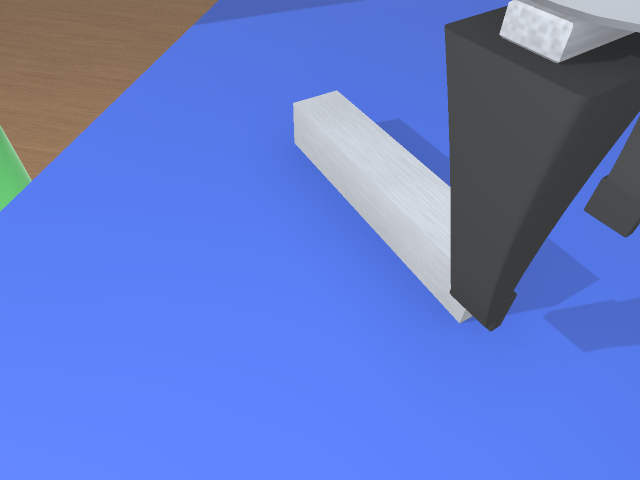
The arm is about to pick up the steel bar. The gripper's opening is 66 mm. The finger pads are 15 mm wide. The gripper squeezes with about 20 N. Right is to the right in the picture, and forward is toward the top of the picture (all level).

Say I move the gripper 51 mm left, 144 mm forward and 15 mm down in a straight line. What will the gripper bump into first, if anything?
The steel bar
